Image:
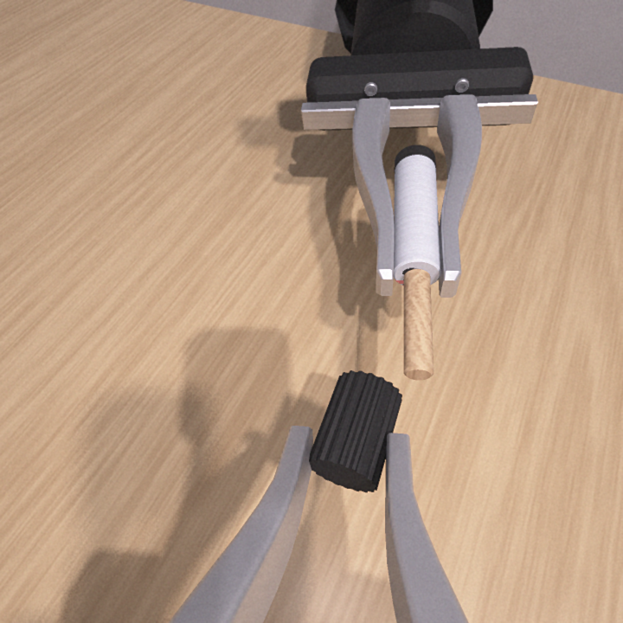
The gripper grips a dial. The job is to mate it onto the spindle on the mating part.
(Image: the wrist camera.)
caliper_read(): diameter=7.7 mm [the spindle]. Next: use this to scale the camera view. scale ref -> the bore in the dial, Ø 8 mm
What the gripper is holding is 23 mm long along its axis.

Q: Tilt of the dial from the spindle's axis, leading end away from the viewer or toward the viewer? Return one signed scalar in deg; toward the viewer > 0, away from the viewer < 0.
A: -4.5
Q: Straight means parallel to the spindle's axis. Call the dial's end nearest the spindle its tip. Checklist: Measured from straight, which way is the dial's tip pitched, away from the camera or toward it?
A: The tip is pitched 4.5° away from the camera.
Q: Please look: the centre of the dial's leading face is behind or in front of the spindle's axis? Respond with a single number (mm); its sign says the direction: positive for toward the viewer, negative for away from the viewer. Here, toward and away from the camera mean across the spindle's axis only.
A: 3.9
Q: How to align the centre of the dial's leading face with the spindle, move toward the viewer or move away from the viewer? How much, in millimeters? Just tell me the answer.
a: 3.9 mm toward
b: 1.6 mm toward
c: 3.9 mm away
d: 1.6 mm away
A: c
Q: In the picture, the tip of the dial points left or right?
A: right
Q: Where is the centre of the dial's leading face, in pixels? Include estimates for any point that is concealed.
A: (369, 389)
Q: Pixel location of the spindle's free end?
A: (418, 375)
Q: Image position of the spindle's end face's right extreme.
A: (431, 375)
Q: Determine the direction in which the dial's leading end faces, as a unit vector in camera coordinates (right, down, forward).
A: [0.35, -0.76, 0.54]
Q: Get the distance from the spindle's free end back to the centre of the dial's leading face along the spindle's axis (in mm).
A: 6.2 mm
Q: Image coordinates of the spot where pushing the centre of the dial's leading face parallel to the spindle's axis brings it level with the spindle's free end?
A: (370, 366)
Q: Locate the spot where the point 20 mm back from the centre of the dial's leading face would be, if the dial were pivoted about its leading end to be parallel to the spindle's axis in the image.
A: (366, 471)
